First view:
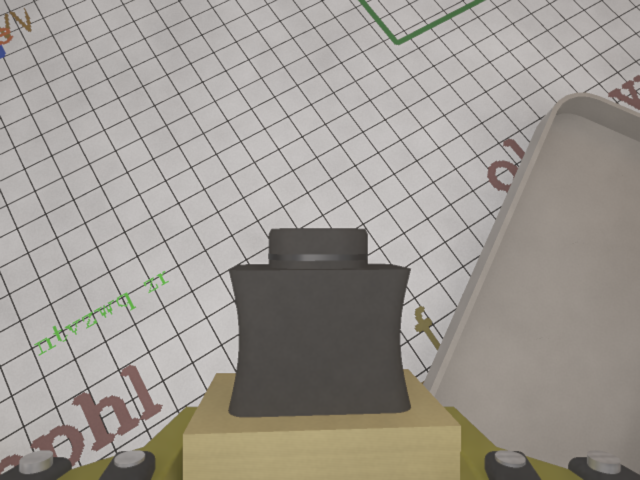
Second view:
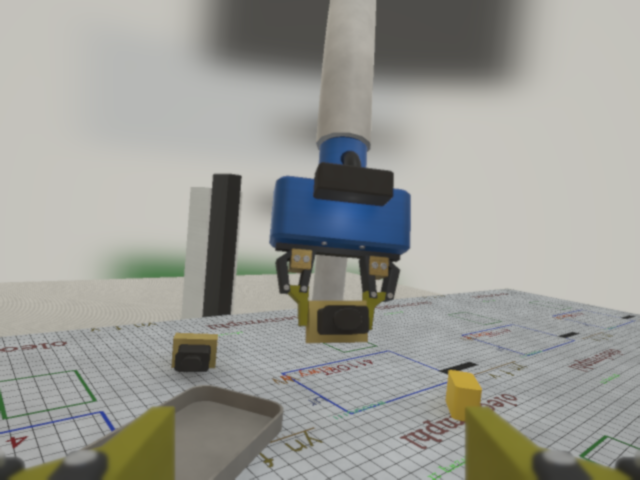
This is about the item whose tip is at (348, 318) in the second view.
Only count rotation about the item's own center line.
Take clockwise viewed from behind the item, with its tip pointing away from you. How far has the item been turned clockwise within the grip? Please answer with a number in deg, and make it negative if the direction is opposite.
4

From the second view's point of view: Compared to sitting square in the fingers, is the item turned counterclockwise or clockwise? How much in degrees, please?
counterclockwise, 4 degrees

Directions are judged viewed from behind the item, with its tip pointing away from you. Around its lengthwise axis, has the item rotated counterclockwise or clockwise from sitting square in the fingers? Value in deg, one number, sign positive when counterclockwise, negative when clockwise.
-4
